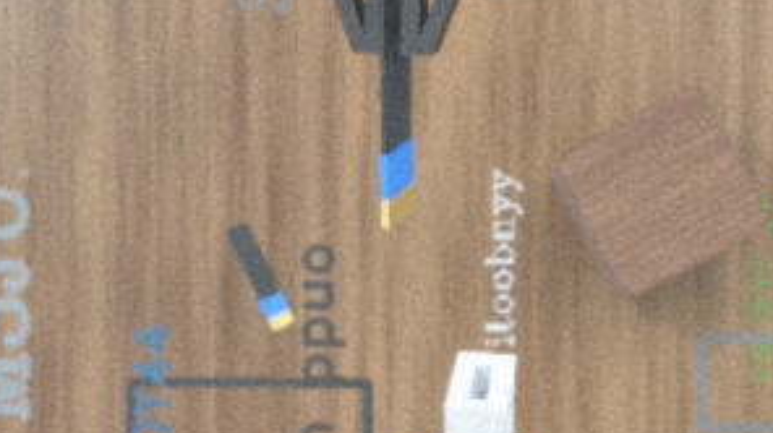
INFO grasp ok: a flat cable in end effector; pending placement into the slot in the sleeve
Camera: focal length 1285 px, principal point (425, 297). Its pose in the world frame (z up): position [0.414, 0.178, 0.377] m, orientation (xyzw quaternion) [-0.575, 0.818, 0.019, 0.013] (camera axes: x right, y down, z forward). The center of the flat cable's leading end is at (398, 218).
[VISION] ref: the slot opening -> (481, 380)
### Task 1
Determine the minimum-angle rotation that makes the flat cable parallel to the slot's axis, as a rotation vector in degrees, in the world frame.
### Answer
[0, 0, 0]

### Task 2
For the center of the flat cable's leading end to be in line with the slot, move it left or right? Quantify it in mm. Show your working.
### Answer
Tip at (398, 218), slot at (481, 380)
Gap along the axis ≈ 9.9 mm
Pushed straight in, it lands at (398, 286)
Its miss has a component of 82.6 px left
Scale that way ≈ 7.97 px/mm
Offset = 82.6 / 7.97 = 10.4 mm
Answer: right, 10.4 mm

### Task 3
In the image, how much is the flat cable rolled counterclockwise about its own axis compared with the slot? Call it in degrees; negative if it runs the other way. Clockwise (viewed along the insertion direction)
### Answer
-17

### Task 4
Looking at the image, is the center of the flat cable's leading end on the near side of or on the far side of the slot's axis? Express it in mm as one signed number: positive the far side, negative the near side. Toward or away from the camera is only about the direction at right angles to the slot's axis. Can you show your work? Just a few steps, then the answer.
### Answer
Tip at (398, 218), slot at (481, 380)
Gap along the axis ≈ 9.9 mm
Pushed straight in, it lands at (398, 286)
Its miss has a component of 92.8 px to the far side
Scale that way ≈ 3.73 px/mm
Offset = 92.8 / 3.73 = 24.9 mm
Answer: 24.9

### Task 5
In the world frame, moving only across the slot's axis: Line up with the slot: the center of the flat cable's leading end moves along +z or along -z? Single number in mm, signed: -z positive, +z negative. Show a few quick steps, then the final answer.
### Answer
Move right ≈ 10.4 mm, along [-0.34, -0.94, -0.03]
Move to the far side ≈ -24.9 mm, along [0.42, -0.12, -0.90]
z: 10.4 × -0.03 + -24.9 × -0.9 = 22.1 mm
Answer: -22.1

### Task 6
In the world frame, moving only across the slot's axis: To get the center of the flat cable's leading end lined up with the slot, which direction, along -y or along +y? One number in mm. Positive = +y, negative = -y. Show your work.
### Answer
Move right ≈ 10.4 mm, along [-0.34, -0.94, -0.03]
Move to the far side ≈ -24.9 mm, along [0.42, -0.12, -0.90]
y: 10.4 × -0.94 + -24.9 × -0.12 = -6.8 mm
Answer: -6.8

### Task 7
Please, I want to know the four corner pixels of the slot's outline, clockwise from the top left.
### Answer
(476, 362), (493, 363), (486, 399), (468, 397)

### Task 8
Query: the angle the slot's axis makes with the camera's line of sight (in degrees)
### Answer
60 degrees

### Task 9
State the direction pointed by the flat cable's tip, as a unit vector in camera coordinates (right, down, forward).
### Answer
[0.00, 0.89, 0.45]

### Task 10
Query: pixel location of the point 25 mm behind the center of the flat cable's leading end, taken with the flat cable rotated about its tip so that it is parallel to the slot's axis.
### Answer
(396, 30)
